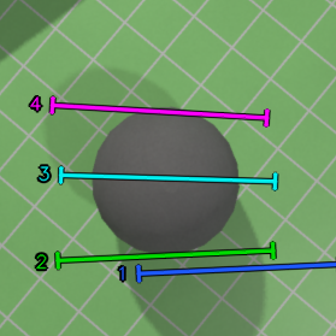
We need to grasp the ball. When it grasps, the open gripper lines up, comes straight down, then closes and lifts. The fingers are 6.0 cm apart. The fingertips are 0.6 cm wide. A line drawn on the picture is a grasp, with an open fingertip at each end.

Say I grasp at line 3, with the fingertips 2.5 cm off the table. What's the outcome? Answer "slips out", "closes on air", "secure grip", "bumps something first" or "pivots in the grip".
secure grip
